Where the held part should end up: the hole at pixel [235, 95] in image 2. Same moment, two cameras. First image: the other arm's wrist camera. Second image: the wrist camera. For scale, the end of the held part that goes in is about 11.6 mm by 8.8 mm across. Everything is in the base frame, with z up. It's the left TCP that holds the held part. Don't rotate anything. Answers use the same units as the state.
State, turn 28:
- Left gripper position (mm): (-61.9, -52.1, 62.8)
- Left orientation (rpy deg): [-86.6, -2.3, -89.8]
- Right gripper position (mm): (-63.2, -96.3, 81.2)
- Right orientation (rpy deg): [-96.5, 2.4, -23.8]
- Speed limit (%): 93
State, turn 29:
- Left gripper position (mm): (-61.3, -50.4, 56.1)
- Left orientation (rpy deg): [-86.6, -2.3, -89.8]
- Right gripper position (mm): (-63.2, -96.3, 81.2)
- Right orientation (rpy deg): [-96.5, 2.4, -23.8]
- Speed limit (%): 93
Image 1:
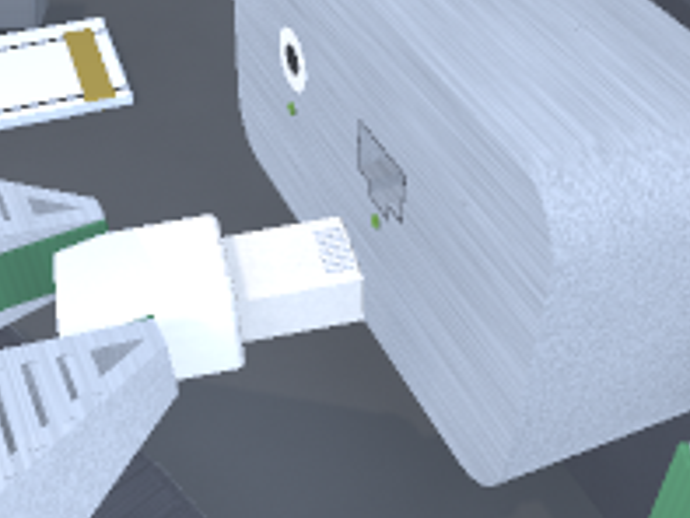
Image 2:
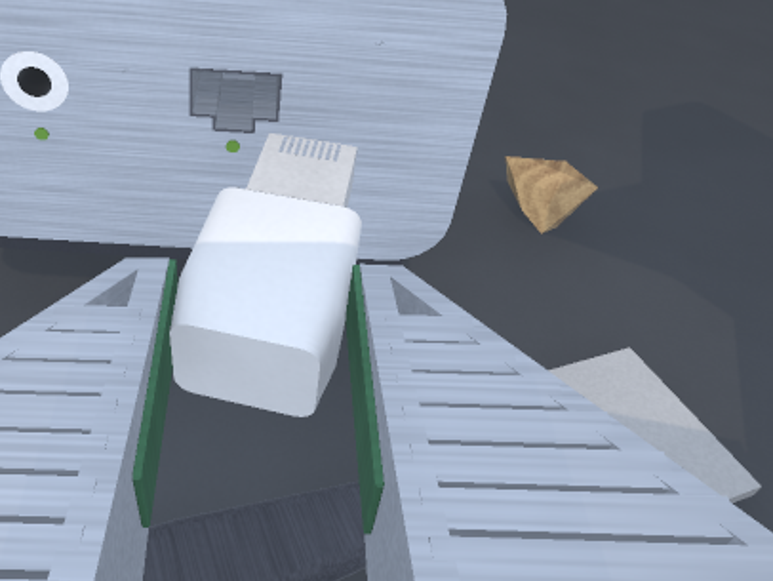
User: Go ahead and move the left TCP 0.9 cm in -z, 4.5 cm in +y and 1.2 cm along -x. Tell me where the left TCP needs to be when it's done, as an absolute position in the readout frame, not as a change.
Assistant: (-73.3, -5.4, 47.1)
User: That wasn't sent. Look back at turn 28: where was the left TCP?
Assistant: (-61.9, -52.1, 62.8)
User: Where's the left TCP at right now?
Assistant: (-61.3, -50.4, 56.1)
